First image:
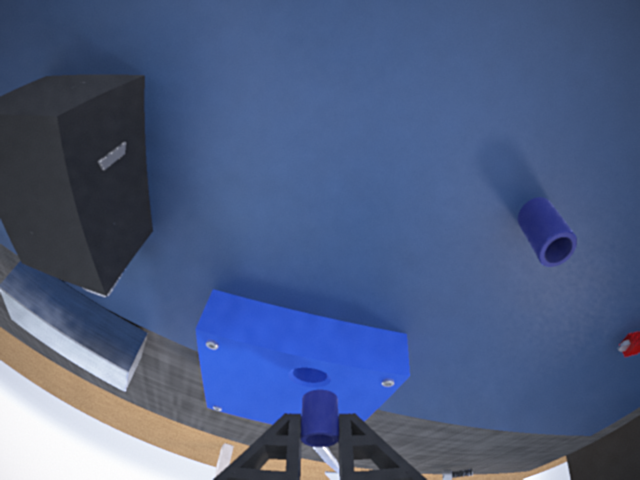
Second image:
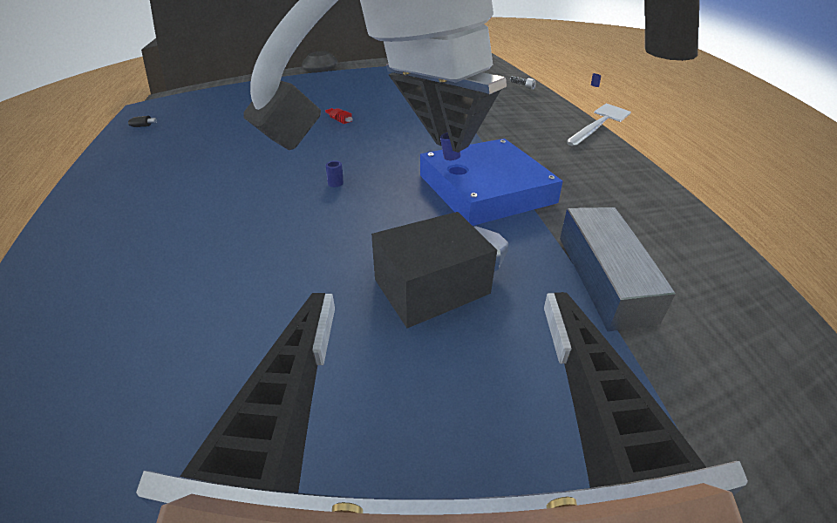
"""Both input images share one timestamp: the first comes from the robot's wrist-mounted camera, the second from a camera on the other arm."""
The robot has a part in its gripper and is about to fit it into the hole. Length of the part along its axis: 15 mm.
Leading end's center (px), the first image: (319,399)
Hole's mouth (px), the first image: (309,378)
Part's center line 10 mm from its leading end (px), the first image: (319,425)
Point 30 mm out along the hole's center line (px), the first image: (297,462)
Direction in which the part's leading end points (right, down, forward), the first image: [0.00, -0.49, 0.87]
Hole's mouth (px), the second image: (457,169)
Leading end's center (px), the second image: (452,156)
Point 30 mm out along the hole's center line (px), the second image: (460,127)
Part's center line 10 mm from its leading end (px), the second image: (450,142)
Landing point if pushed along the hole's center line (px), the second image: (451,167)
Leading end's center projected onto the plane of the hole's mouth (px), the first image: (322,377)

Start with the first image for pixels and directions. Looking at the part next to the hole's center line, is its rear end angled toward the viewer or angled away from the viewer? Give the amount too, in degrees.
9 deg toward

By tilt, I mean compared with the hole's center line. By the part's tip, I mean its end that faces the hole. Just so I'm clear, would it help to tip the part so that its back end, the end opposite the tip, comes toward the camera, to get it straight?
No

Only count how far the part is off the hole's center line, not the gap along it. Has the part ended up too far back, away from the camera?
No

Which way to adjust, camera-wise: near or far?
Far.

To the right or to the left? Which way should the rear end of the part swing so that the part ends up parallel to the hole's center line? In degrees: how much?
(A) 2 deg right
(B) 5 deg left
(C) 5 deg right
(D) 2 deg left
B

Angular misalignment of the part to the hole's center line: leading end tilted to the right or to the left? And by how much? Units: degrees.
5 deg left

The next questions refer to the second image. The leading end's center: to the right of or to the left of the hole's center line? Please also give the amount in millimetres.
4.1 mm left
